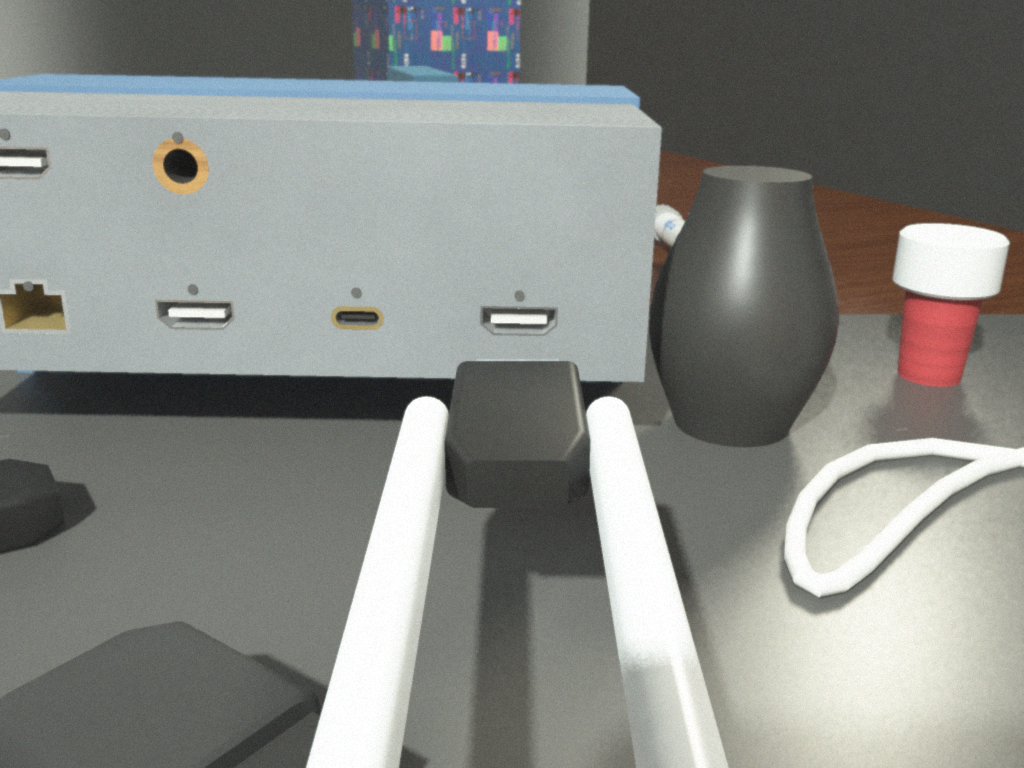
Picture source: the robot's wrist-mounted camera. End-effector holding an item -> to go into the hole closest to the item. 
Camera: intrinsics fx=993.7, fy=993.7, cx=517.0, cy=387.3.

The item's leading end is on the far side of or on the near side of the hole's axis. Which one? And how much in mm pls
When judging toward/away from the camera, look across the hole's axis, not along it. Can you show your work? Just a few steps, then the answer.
Tip at (517, 370), hole at (518, 321)
Gap along the axis ≈ 32.4 mm
Pushed straight in, it lands at (517, 316)
Its miss has a component of 5.0 px to the near side
Scale that way ≈ 4.75 px/mm
Offset = 5.0 / 4.75 = 1.1 mm
=> Near side, 1.1 mm

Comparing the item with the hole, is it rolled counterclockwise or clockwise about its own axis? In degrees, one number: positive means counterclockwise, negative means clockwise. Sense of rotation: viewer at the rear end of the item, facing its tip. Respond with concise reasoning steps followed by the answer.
Across its tip, its midline runs from (476, 370) to (558, 370)
Matched to the hole, that would run from (476, 369) to (558, 371)
So it's rolled about 1° counterclockwise
=> 1

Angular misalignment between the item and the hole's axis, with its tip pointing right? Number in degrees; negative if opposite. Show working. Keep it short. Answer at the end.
Tip at (517, 370)
30 mm back along its center line: (517, 441)
If it were straight, that would be at (517, 441)
The difference has a component of 0.0 px left
At about 6.98 px/mm, that's 0.0 / 6.98 = 0.0 mm
Its rear end leans asin(0.0 / 30) = 0° that way
=> 0
